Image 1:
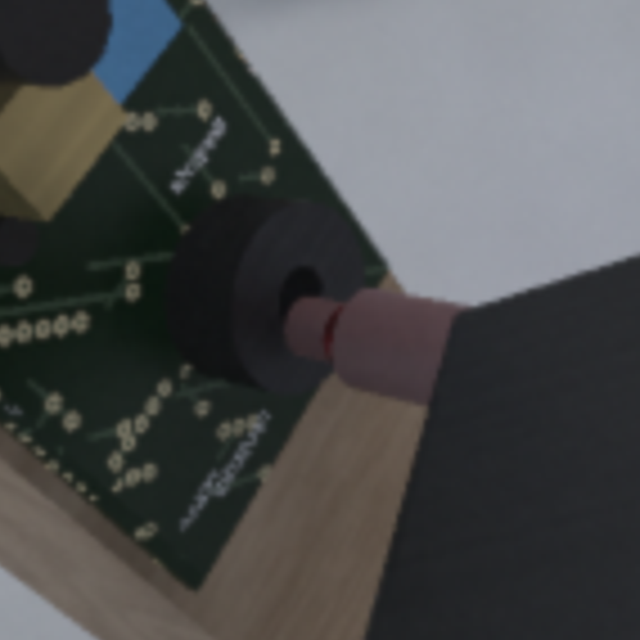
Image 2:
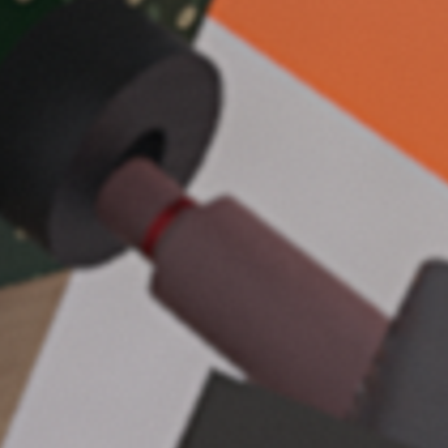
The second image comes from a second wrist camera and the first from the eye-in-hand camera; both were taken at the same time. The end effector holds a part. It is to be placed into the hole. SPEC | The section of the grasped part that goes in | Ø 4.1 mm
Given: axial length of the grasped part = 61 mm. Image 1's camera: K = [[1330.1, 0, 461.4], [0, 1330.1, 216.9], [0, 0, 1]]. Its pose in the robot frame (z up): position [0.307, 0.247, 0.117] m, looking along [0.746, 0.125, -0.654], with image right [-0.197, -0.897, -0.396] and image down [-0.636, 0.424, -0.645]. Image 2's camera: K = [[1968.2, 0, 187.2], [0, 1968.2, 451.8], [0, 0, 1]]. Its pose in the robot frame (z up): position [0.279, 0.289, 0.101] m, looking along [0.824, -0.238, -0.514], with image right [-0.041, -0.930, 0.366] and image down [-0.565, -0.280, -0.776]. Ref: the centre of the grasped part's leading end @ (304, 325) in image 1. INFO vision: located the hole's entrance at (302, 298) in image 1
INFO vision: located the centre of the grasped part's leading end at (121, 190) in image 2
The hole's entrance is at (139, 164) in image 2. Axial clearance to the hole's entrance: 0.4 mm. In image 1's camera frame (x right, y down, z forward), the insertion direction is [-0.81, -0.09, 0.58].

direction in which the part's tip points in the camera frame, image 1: [-0.82, -0.12, 0.55]
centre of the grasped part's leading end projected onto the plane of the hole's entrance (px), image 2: (115, 186)
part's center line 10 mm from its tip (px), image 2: (260, 302)

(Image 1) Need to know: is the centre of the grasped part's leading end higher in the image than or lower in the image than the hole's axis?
lower

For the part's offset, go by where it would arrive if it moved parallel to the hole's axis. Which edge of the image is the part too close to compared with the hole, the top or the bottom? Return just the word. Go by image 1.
bottom
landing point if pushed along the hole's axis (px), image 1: (299, 324)

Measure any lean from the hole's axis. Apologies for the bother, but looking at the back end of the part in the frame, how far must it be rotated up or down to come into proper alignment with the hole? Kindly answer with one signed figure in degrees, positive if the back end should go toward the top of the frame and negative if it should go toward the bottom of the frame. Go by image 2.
+2°
